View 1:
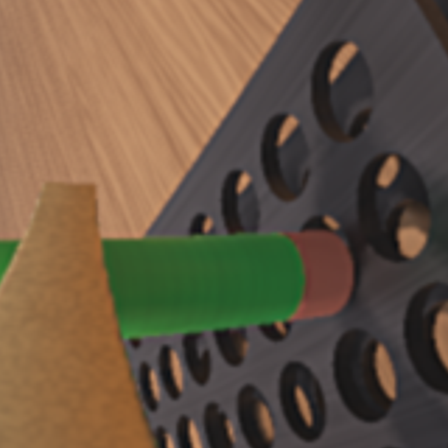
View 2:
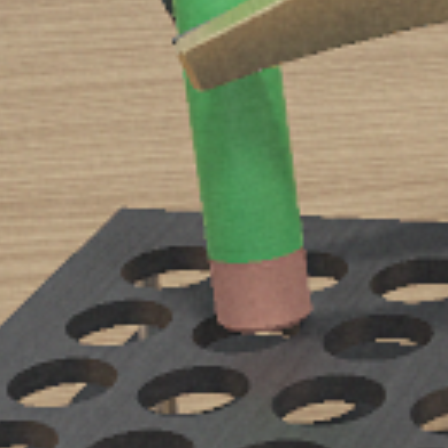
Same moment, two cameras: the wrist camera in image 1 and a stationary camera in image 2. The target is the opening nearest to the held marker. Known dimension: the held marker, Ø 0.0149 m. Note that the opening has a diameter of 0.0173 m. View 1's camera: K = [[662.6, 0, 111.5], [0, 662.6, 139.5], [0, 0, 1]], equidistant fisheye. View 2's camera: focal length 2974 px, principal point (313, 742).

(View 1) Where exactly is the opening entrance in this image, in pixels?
(322, 262)

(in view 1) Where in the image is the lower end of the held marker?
(328, 272)

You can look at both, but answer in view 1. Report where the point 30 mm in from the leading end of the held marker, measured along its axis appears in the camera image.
(179, 284)

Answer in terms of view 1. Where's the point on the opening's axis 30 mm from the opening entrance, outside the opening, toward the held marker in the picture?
(171, 290)

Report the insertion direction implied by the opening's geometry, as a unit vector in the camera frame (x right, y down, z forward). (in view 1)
[0.94, -0.07, 0.32]

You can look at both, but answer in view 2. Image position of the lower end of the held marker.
(265, 319)

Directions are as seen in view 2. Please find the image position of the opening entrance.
(246, 329)

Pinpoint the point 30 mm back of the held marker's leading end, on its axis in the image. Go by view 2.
(240, 131)

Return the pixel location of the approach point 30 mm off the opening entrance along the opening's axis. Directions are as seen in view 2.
(222, 148)

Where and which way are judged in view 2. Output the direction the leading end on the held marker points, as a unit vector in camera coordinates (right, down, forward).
[0.12, 0.90, 0.42]

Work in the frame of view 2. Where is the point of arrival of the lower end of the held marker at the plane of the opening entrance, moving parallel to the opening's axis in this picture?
(265, 325)

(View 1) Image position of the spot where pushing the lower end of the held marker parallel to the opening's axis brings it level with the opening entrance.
(332, 271)

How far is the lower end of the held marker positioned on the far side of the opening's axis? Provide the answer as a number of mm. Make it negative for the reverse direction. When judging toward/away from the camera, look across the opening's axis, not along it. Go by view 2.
1

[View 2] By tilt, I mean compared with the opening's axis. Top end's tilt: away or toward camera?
away

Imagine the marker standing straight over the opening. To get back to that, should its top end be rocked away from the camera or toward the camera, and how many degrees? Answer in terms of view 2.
Toward the camera, 7 degrees.

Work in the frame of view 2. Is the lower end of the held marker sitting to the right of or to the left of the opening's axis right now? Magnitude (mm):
right, 3 mm

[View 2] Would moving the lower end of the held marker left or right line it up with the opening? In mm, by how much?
left, 3 mm

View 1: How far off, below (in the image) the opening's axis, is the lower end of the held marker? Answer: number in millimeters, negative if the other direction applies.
2

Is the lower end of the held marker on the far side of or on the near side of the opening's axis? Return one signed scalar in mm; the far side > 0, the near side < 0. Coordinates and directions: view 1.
-2
